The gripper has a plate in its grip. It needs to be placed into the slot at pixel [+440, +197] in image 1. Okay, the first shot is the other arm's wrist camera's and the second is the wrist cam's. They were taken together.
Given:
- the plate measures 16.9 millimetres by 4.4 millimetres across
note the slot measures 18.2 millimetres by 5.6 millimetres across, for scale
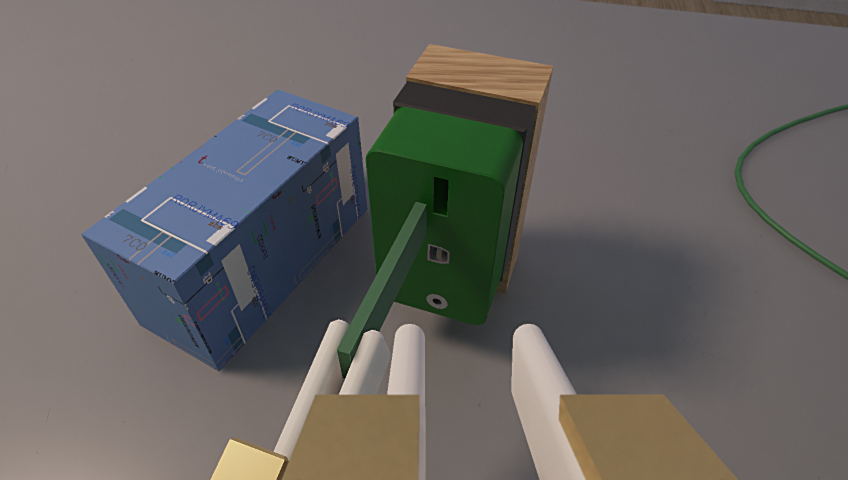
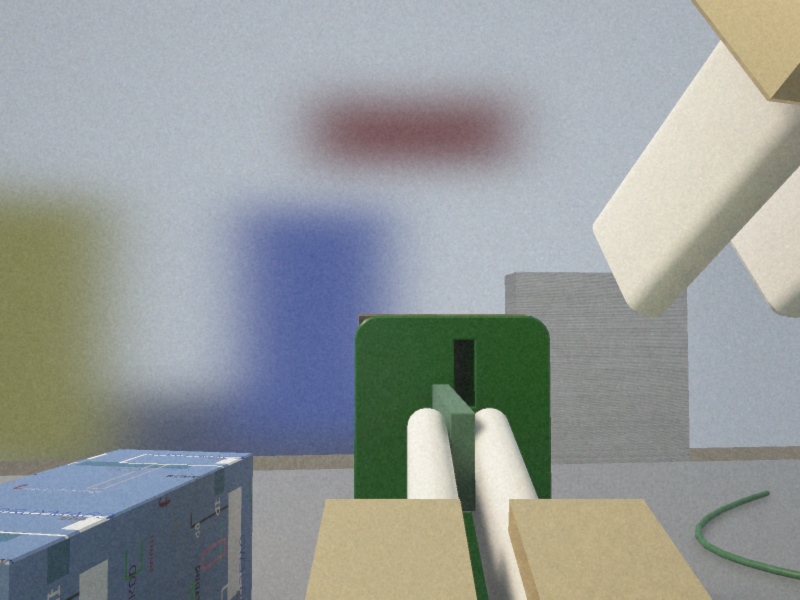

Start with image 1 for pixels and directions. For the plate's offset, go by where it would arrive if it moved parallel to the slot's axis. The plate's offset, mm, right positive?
-3 mm
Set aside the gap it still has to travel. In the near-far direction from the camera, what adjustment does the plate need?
Move it nearer the camera.
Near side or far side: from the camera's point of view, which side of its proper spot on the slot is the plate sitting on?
Far side
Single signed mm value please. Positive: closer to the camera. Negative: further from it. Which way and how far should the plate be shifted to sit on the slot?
13
